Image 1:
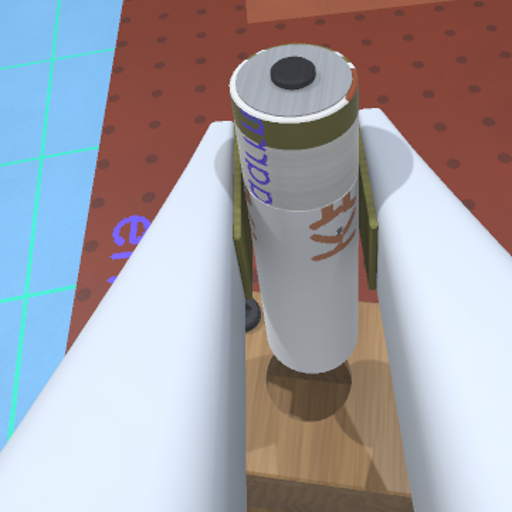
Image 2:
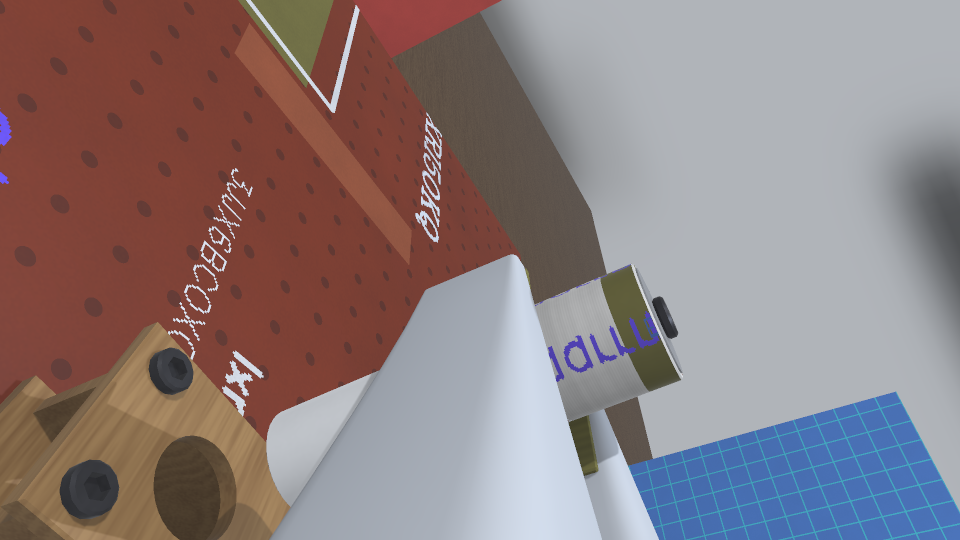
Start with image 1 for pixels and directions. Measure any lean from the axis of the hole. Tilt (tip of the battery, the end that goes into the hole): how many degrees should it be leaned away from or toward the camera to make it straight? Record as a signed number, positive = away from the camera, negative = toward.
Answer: 4°

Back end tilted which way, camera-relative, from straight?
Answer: Away from the camera.

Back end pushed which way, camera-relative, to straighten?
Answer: Toward the camera.

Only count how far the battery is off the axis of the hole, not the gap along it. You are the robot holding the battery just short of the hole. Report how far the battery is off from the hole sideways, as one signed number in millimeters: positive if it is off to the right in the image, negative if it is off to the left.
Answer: +1.4 mm
